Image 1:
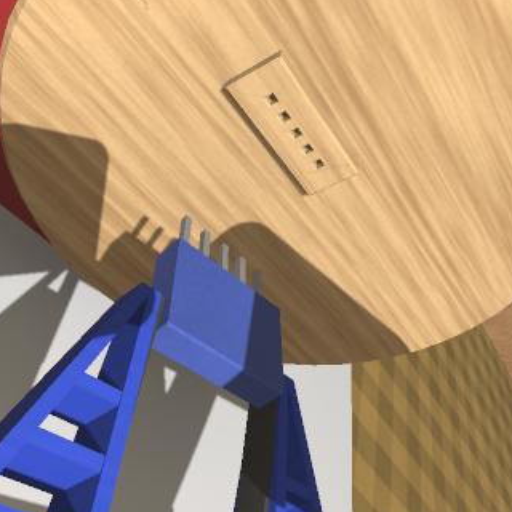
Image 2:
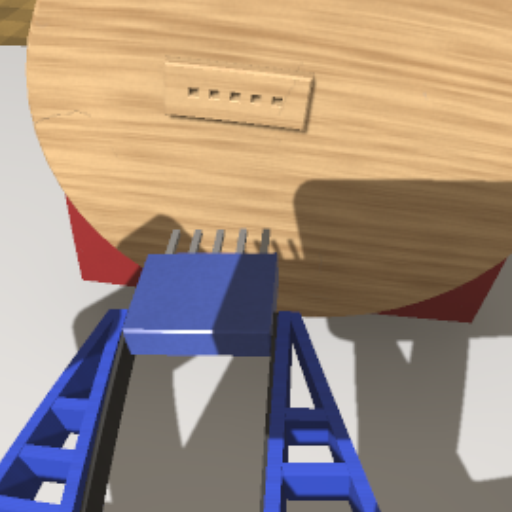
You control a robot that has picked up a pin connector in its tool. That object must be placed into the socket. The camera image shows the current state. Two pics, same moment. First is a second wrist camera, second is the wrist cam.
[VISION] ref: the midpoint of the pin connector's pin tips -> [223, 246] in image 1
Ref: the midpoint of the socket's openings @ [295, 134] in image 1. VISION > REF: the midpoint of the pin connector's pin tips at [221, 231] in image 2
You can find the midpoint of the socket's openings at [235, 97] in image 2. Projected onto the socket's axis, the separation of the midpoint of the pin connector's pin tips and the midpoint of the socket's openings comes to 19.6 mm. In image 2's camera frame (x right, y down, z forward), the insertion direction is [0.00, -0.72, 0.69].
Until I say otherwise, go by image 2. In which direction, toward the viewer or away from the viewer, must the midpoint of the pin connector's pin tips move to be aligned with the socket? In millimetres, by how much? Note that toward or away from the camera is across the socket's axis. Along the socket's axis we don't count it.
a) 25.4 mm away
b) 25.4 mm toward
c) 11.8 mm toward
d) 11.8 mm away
c

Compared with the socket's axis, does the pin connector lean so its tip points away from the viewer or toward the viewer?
Away

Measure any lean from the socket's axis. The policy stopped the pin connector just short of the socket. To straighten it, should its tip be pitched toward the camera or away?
Its tip should be pitched toward the camera.

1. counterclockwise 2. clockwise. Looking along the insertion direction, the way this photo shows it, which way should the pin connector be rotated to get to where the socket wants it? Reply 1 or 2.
2

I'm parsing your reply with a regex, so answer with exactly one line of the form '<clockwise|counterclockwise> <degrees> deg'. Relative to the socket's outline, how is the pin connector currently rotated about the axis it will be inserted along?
counterclockwise 9 deg
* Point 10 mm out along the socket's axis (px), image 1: [291, 170]
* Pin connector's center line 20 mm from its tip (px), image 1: [218, 346]
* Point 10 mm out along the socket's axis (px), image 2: [226, 131]
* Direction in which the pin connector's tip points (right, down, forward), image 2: [-0.01, -0.61, 0.79]
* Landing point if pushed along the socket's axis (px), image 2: [236, 155]
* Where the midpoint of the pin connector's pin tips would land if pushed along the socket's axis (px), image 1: [240, 168]
